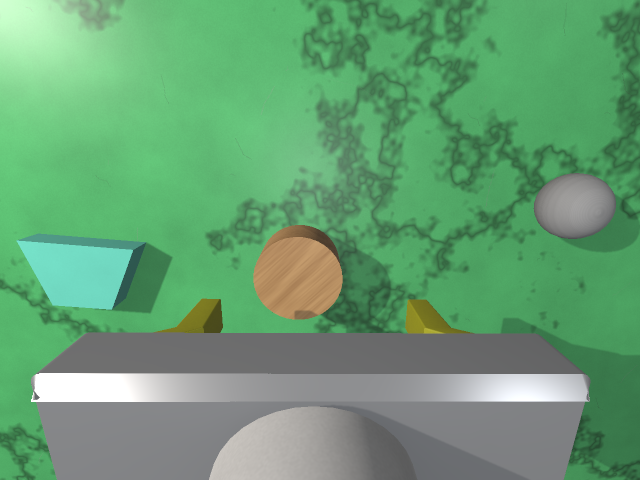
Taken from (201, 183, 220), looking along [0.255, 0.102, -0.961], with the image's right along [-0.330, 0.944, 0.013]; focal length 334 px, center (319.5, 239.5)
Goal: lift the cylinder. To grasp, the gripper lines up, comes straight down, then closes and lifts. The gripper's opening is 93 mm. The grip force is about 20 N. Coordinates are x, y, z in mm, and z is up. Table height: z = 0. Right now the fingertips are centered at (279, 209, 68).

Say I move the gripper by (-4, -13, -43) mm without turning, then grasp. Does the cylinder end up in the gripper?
Yes
